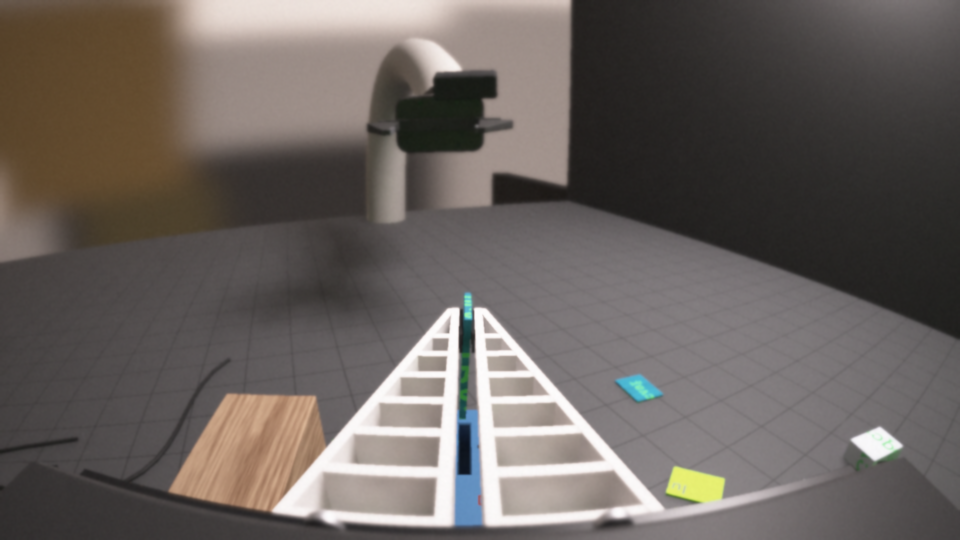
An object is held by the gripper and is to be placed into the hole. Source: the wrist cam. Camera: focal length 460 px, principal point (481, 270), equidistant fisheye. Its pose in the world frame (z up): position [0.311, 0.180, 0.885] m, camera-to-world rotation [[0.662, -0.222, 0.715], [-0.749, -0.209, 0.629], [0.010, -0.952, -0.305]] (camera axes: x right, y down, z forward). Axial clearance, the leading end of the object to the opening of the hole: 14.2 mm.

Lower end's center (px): (462, 399)
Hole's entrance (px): (464, 447)
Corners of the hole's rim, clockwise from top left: (458, 423), (470, 423), (470, 474), (456, 474)
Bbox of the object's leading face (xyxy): [458, 381, 465, 420]
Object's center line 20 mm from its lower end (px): (465, 342)
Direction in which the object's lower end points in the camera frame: [-0.06, 0.97, 0.24]
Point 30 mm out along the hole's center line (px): (463, 367)
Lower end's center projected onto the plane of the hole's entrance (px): (462, 434)
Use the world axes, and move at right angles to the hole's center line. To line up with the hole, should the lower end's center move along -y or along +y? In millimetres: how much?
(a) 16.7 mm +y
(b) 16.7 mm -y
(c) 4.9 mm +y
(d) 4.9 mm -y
d
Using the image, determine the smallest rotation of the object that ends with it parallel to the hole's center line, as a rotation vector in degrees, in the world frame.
[0, -5, 0]
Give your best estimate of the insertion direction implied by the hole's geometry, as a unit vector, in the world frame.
[0.00, 0.00, -1.00]
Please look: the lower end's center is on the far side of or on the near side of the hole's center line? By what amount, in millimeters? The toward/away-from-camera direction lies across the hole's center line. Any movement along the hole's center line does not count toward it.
Far side, 6.8 mm
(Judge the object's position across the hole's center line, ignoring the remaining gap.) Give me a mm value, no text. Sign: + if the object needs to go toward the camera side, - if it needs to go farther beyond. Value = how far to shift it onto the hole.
6.8
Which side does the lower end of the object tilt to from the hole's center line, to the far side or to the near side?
Near side
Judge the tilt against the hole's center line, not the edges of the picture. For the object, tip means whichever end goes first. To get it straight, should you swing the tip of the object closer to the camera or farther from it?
farther
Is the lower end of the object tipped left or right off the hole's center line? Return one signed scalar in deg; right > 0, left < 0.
-3
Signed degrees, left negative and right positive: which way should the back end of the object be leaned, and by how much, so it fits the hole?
-3°
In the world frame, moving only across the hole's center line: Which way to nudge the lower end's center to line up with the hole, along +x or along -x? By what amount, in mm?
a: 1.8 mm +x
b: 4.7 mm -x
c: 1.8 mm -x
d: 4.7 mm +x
b
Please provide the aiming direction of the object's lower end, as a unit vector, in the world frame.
[-0.08, 0.00, -1.00]
